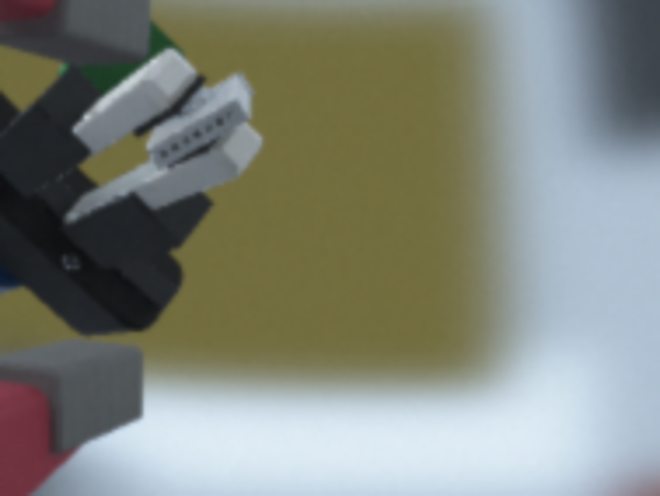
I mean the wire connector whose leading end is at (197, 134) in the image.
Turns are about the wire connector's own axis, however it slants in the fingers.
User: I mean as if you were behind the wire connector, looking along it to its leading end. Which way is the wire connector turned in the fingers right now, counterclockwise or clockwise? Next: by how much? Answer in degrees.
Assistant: Counterclockwise, 13 deg
